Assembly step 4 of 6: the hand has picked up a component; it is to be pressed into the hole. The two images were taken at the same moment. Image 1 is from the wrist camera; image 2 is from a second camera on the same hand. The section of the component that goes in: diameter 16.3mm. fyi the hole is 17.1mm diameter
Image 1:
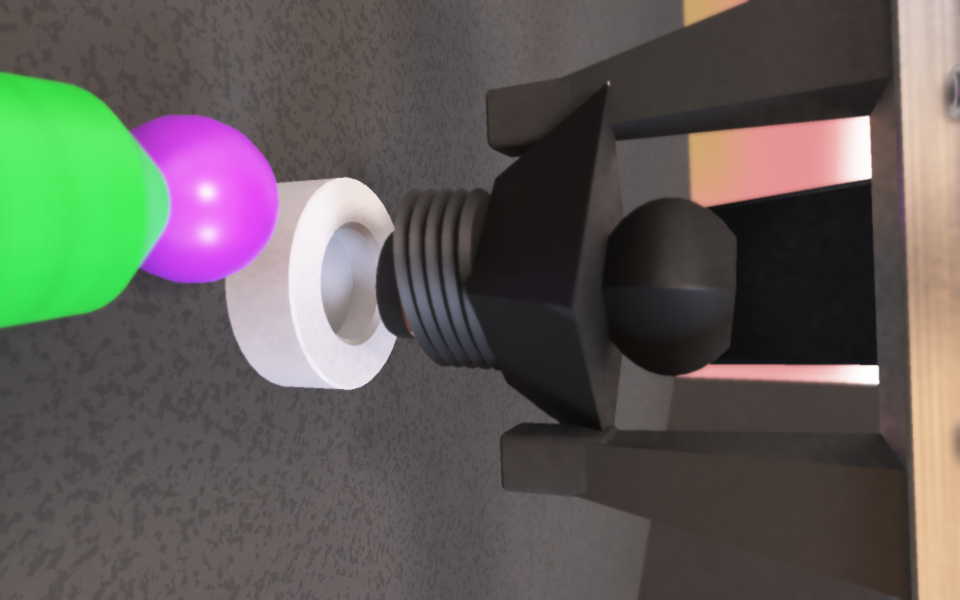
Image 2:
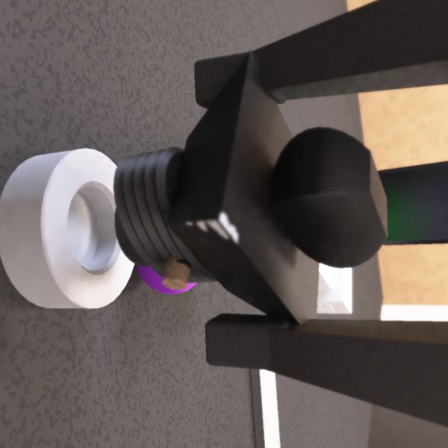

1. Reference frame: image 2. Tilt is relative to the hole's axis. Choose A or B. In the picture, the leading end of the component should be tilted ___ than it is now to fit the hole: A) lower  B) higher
B

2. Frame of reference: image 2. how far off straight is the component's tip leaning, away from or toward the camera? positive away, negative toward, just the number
+3°

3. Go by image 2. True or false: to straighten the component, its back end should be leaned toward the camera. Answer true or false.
false

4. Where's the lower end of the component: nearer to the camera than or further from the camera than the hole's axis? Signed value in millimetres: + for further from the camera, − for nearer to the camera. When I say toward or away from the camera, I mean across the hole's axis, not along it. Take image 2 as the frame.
+1.9
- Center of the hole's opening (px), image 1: (356, 283)
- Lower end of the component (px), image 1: (399, 282)
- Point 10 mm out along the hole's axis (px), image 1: (414, 283)
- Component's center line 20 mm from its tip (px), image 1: (532, 287)
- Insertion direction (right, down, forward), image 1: [-0.93, 0.00, 0.36]
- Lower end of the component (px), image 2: (138, 225)
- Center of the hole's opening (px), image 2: (97, 227)
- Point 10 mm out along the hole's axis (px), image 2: (139, 224)
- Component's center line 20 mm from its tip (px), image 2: (229, 214)
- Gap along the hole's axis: 8.5 mm
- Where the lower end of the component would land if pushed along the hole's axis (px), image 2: (102, 228)
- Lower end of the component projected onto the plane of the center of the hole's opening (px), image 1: (349, 282)

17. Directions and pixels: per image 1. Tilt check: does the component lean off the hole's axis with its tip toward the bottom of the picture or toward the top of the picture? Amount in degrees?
3 degrees up

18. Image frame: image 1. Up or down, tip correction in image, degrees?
Down 3°

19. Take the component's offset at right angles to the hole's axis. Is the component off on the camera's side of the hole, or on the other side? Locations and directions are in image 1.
the camera's side

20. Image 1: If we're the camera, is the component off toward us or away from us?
toward us
